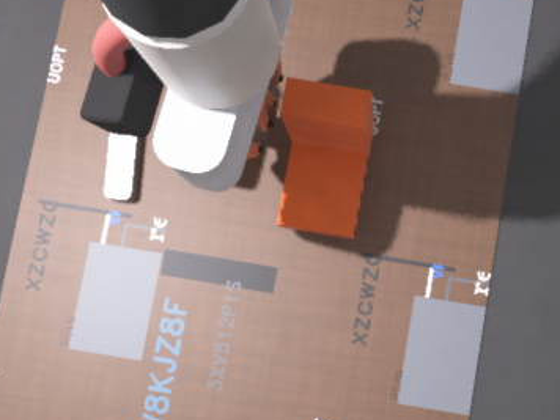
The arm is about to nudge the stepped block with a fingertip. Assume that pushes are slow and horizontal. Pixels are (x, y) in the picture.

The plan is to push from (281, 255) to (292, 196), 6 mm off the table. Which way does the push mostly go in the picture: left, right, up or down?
up

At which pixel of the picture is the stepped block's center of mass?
(328, 140)

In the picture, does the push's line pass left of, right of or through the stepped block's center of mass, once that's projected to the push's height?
Left of it

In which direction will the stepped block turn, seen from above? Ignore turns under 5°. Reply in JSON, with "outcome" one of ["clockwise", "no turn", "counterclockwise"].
{"outcome": "clockwise"}
